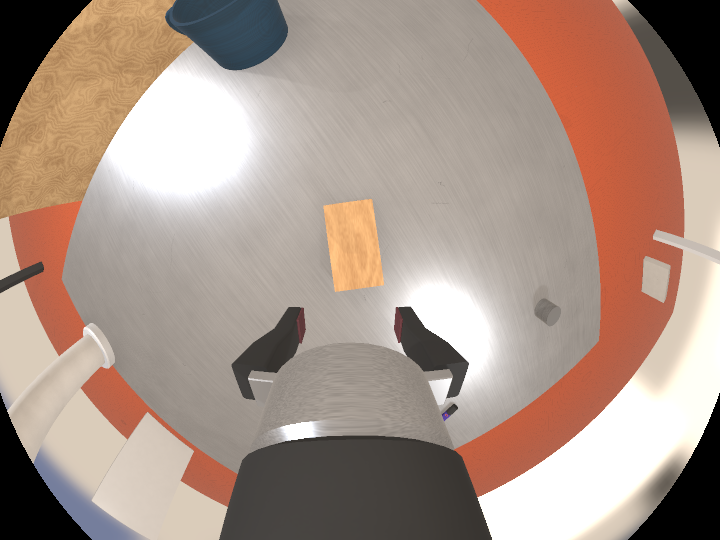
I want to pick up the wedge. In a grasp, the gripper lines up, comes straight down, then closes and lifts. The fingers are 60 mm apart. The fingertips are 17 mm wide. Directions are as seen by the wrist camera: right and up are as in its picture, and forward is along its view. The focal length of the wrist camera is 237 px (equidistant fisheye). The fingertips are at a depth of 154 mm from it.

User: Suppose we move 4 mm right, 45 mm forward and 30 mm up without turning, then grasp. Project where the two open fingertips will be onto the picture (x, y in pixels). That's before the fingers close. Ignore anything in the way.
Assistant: (321, 272) and (391, 272)

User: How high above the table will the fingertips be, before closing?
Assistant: 14 mm

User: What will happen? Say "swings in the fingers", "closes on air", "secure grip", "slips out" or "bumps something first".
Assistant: secure grip
